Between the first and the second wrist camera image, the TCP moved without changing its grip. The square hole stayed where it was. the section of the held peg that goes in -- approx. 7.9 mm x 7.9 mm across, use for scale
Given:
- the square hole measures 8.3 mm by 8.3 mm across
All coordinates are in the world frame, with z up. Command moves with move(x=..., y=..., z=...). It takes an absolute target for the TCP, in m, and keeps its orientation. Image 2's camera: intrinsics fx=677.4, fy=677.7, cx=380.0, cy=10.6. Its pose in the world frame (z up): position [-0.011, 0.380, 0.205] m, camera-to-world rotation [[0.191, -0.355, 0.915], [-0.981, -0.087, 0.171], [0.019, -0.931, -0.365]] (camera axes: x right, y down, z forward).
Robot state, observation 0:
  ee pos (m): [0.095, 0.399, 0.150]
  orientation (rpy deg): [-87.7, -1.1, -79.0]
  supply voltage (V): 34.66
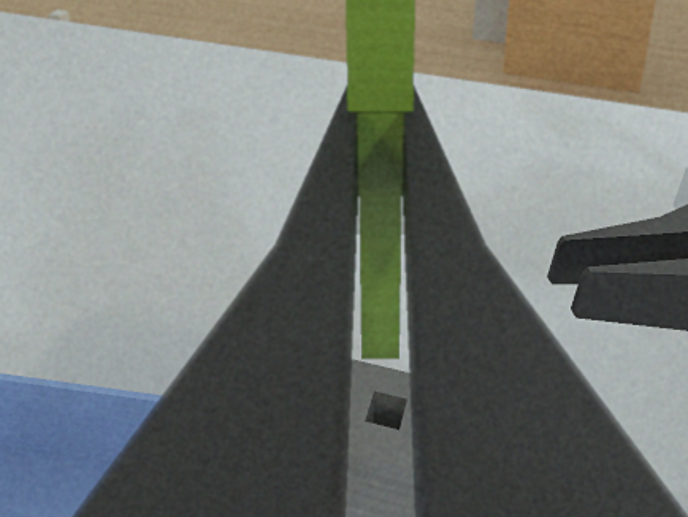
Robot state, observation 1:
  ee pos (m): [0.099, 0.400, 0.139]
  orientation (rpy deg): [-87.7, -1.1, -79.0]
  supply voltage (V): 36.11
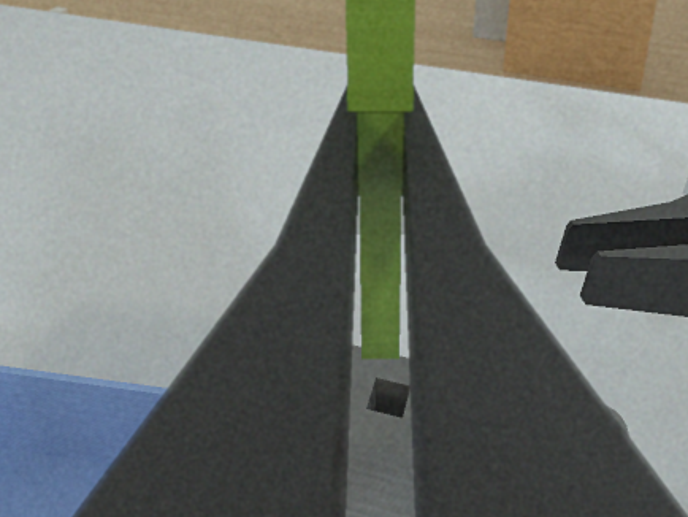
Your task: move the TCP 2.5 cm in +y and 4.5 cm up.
move(x=0.099, y=0.425, z=0.184)
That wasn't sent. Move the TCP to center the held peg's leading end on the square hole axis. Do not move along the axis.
move(x=0.101, y=0.398, z=0.139)
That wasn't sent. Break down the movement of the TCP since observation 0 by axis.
[0.004, 0.001, -0.011]
